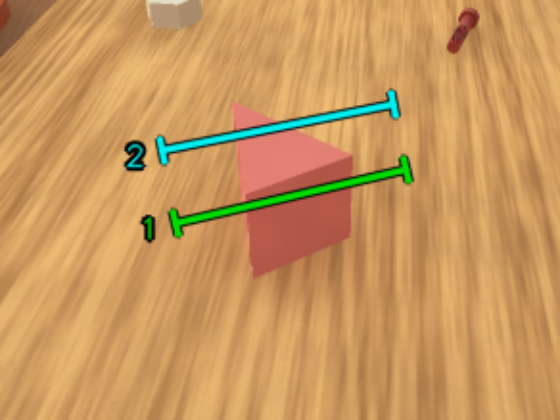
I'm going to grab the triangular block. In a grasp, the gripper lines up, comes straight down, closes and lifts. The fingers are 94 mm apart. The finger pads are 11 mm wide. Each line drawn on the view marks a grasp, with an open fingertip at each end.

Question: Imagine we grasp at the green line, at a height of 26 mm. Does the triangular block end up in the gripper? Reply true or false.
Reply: true
